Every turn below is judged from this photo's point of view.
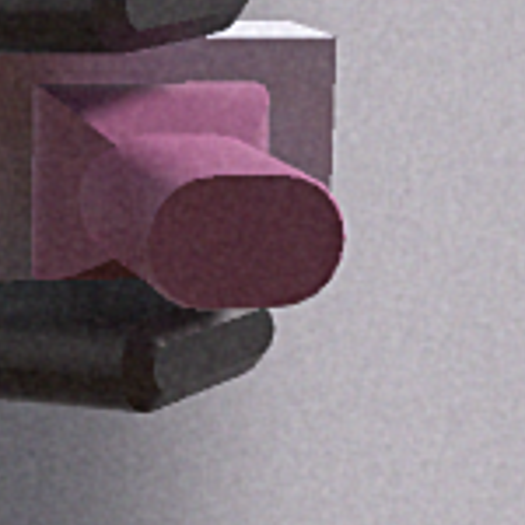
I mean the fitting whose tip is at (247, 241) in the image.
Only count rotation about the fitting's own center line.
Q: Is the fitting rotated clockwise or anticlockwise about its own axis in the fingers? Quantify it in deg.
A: 6° clockwise

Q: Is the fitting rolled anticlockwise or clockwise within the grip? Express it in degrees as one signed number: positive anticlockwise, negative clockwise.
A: -6
